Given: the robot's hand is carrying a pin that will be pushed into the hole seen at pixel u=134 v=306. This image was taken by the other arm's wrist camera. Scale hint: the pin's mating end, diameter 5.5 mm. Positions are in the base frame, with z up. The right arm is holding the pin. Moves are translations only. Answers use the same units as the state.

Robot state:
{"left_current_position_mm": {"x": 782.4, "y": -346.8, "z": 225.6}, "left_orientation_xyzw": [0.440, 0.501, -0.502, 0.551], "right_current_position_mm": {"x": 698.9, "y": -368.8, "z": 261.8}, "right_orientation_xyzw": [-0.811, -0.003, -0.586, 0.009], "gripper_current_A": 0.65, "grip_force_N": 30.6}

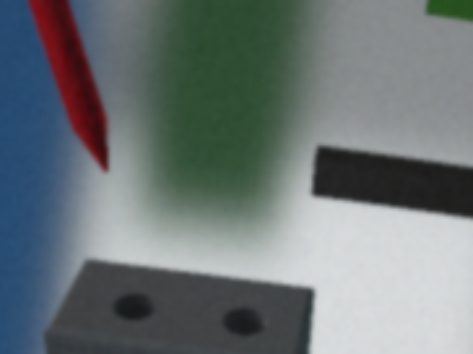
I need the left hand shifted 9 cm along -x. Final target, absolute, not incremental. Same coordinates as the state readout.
{"x": 692.4, "y": -346.8, "z": 225.6}
